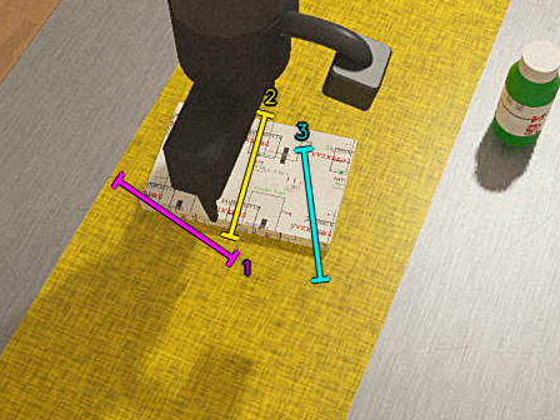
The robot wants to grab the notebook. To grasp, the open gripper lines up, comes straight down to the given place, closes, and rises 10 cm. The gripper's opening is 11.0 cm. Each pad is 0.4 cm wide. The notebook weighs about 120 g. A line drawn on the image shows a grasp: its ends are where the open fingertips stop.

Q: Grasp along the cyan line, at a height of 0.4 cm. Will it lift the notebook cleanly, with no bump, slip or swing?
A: No.
